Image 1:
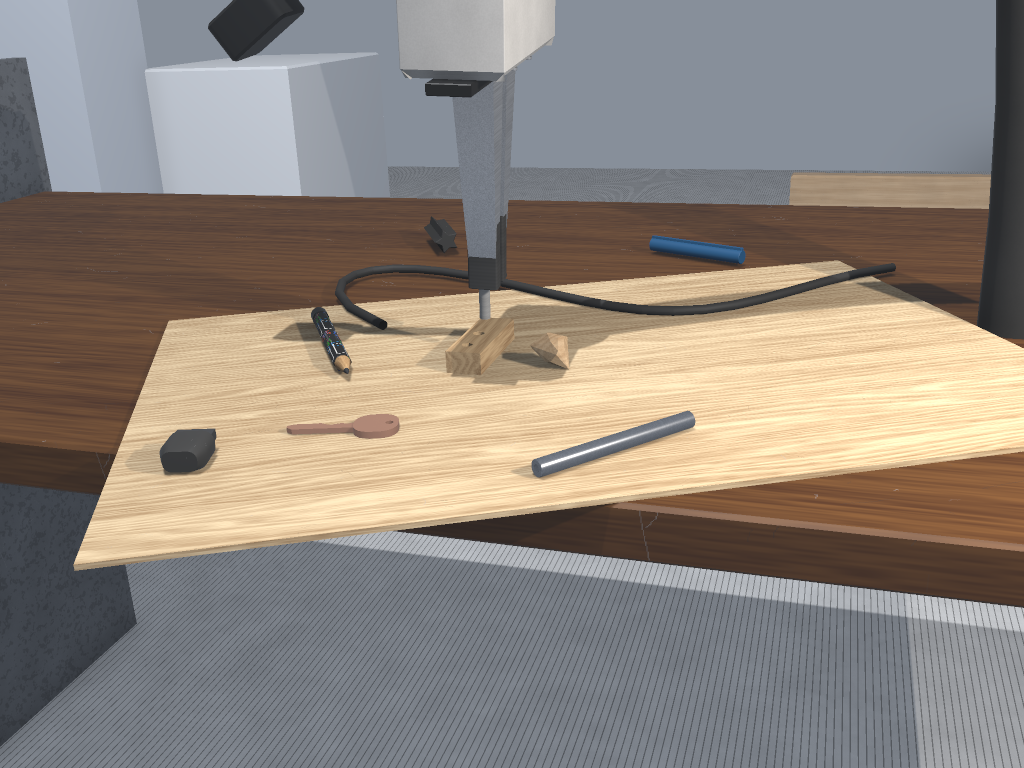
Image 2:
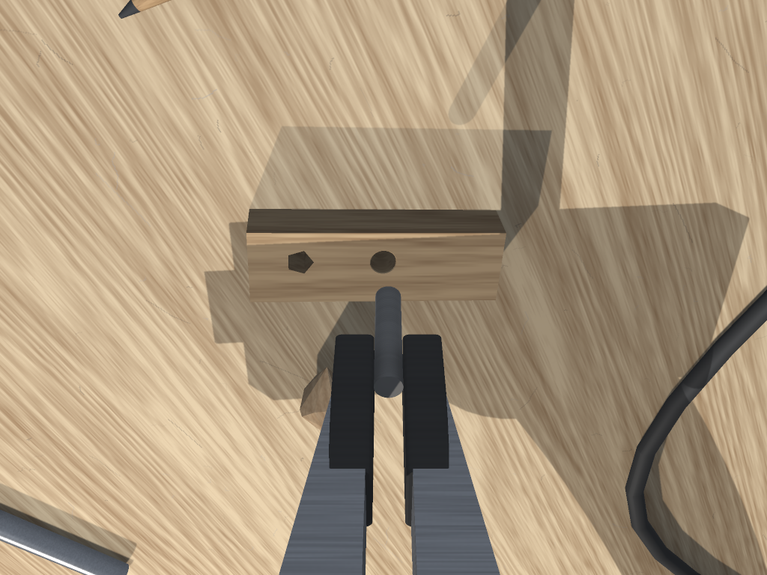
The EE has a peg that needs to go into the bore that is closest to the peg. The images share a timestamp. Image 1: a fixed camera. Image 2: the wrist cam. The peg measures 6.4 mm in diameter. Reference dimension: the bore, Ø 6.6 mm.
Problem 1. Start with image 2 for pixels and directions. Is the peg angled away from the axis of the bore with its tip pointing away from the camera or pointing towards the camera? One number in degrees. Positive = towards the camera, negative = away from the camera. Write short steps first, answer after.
If it were straight, the peg would be seen about 35° from end-on
It's seen about 37° from end-on
Its rear end leans 37 - 35 = 2° away from the camera, so its tip points towards the camera
So: +2

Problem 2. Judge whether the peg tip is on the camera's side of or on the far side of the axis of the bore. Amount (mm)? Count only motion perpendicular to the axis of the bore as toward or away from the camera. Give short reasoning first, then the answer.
Image 2: tip at (388, 296), bore at (383, 262)
Image 1: tip at (485, 317), bore at (478, 333)
Let g be the gap along the axis, d the offset away from image 2's camera, and s the offset to the right in image 2
s ≈ -0.3 mm
In image 2 it looks 8.7 mm out along the axis: 0.53 g + 0.85 d = 8.7
In image 1 it looks 9.0 mm out along the axis: 0.95 g - 0.04 d + 0.3 s = 9.0
Solving: g = 9.7 mm, d = 4.2 mm
So: 4.2 mm to the far side

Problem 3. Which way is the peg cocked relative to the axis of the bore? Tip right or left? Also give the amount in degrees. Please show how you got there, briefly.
Tip at (388, 296)
30 mm back along its center line: (388, 379)
If it were straight, that would be at (401, 373)
The difference has a component of 13.4 px left
At about 4.59 px/mm, that's 13.4 / 4.59 = 2.9 mm
Its rear end leans asin(2.9 / 30) = 6° that way, so its tip points right
So: 6° right
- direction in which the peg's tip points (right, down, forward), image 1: [0.01, 0.89, 0.45]
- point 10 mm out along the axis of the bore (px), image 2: (386, 283)
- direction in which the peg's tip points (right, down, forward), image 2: [0.00, -0.60, 0.80]
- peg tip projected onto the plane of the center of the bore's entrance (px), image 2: (384, 275)
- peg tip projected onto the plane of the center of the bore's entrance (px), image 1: (485, 333)
